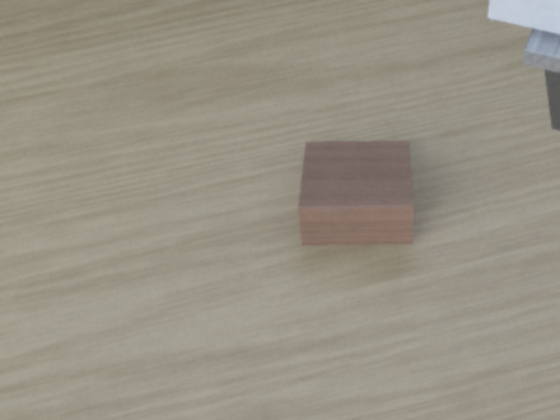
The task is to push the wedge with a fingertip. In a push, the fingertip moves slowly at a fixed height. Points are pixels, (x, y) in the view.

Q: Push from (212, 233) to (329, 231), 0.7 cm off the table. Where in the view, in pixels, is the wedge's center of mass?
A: (357, 194)

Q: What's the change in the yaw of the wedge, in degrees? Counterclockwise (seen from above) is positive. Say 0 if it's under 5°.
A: 16
